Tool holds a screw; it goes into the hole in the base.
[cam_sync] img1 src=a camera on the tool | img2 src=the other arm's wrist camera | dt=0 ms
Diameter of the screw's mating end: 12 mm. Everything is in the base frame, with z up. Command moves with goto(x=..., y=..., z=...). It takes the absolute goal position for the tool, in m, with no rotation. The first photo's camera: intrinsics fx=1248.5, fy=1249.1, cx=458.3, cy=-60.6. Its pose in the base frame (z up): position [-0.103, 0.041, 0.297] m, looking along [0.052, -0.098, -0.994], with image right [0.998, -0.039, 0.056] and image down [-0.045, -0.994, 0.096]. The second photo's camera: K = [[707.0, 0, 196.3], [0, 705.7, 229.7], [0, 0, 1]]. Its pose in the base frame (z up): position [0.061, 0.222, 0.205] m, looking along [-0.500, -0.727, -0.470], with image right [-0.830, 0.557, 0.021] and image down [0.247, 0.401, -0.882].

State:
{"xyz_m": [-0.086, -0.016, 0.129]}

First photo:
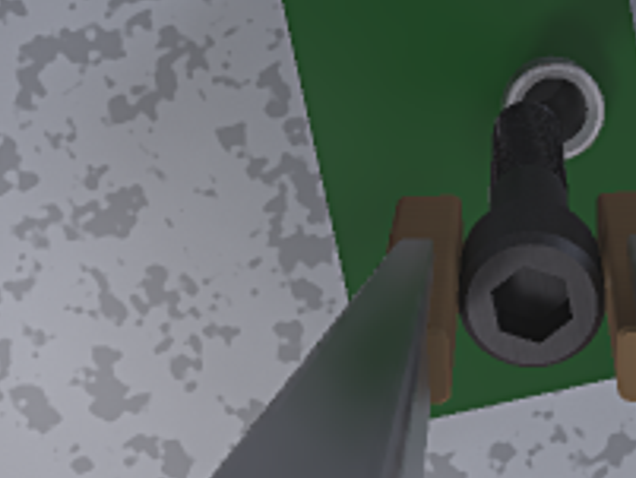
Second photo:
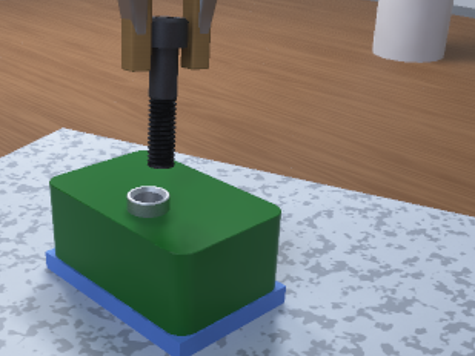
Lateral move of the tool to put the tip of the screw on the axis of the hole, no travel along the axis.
goto(x=-0.080, y=-0.016, z=0.129)
